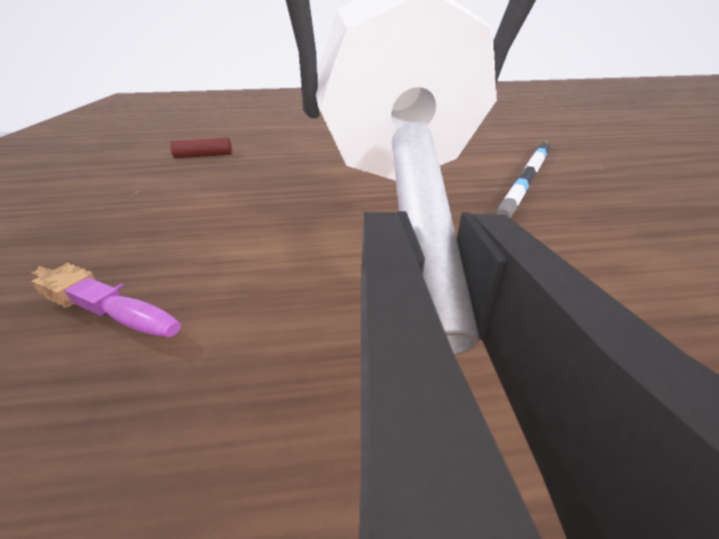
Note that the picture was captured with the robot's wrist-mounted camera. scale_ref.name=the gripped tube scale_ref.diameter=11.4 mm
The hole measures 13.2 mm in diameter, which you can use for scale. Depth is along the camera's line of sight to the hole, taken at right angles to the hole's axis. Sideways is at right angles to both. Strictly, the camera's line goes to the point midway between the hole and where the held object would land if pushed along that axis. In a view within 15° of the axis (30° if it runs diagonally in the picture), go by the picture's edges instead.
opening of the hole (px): (413, 111)
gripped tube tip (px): (411, 140)
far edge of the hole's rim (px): (423, 128)
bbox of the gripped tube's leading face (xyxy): [391, 122, 432, 157]
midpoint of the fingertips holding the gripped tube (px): (428, 248)
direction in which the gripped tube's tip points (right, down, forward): [-0.02, -0.81, 0.58]
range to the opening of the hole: 11.0 cm
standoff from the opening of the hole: 9 mm
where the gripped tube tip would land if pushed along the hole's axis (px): (404, 126)
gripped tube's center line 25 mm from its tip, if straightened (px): (441, 195)
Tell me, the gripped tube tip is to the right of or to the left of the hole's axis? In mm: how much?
4 mm left
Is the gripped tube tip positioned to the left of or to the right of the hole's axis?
left
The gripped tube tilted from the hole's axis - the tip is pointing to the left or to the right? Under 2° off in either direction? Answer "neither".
right
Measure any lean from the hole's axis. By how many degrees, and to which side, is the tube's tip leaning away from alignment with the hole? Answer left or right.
11 degrees, right
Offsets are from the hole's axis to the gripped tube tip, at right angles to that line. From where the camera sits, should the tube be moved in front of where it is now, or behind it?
in front
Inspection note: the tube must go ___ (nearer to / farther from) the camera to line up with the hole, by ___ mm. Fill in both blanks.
Nearer to, 2 mm
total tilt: 11°
